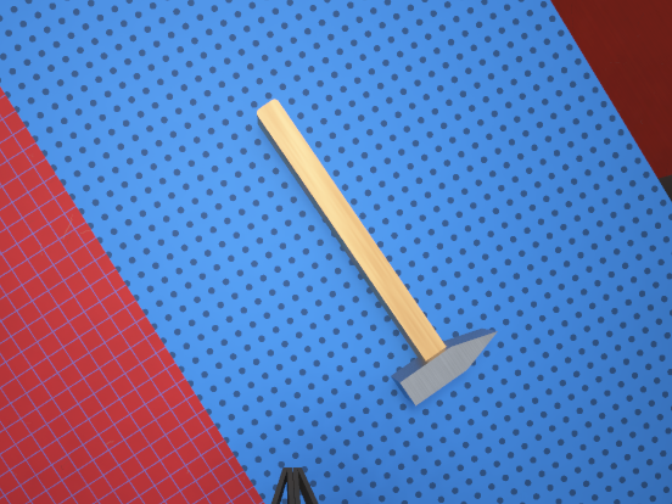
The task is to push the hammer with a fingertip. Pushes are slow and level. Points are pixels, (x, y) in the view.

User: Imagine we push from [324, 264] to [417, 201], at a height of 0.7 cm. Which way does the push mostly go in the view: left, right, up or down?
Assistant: right

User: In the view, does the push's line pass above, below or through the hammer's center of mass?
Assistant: Above it

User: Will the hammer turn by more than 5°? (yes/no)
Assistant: yes
